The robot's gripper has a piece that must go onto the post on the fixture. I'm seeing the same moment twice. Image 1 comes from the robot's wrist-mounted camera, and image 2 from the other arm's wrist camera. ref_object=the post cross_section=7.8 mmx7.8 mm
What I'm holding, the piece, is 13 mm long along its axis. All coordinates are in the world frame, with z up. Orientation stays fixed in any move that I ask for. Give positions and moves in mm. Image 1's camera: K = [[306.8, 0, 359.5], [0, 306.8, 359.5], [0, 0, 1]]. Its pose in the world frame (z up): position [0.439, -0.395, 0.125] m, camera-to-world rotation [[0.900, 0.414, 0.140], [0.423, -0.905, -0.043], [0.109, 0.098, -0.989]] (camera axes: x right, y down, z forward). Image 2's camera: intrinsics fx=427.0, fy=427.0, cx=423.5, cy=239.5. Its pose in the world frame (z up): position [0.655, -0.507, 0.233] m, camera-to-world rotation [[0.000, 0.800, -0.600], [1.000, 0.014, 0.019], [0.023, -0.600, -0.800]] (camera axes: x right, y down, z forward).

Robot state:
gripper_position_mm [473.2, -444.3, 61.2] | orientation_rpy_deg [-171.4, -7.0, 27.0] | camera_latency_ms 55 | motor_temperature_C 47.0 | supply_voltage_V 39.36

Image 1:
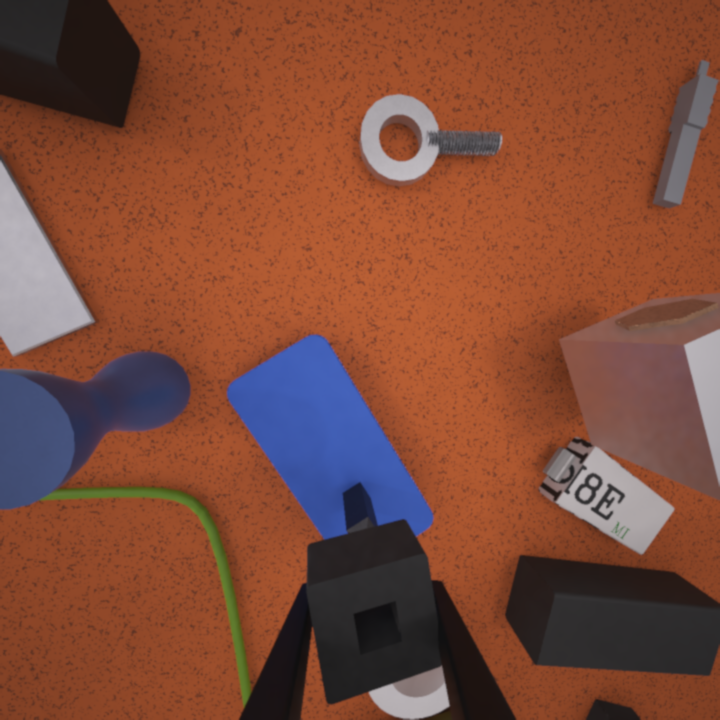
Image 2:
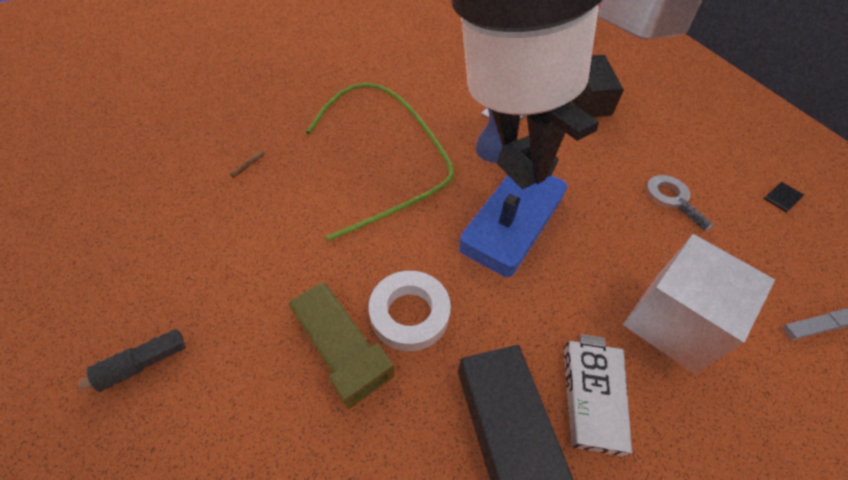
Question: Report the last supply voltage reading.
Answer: 39.36 V
